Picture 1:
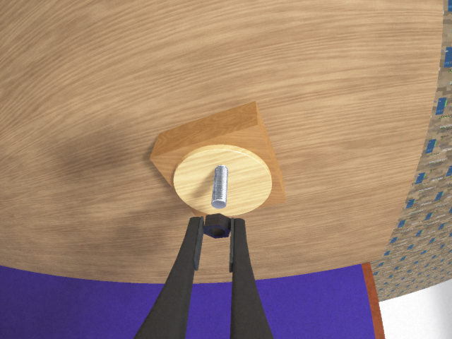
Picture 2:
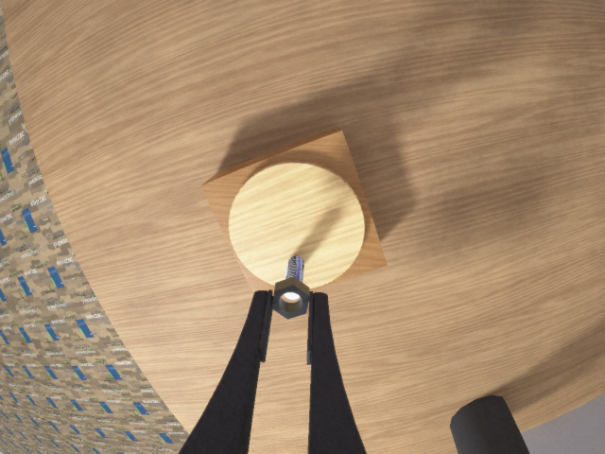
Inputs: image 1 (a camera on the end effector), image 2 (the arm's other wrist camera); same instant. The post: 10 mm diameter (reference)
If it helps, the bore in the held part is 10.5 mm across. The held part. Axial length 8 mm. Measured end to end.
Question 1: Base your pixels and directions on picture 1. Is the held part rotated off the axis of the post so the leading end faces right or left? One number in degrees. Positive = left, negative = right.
-2.2
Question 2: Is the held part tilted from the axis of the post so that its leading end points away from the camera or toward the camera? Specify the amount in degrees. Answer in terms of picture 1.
toward, 3.1 degrees
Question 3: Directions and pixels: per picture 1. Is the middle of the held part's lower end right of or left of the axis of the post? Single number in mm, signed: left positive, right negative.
-0.3
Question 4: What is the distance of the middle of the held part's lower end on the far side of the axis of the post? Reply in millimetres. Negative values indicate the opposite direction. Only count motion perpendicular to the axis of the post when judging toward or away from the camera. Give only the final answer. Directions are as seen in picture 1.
5.0
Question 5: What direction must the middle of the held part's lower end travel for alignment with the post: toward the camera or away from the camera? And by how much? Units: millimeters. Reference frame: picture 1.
toward, 5.0 mm
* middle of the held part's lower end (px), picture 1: [218, 220]
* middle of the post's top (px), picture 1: [218, 204]
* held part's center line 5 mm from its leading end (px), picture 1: [217, 227]
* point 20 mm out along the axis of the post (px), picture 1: [216, 231]
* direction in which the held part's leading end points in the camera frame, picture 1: [0.08, -0.73, 0.67]
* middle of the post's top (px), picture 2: [292, 292]
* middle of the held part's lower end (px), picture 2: [291, 293]
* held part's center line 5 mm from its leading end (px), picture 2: [290, 298]
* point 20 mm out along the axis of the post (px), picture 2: [289, 315]
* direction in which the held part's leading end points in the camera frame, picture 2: [0.00, -0.32, 0.95]
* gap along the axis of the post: 8.8 mm
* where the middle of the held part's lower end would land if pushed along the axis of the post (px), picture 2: [292, 283]
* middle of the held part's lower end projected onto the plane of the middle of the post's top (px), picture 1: [218, 209]
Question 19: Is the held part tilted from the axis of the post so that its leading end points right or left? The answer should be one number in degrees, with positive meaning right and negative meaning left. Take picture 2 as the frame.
-2.1
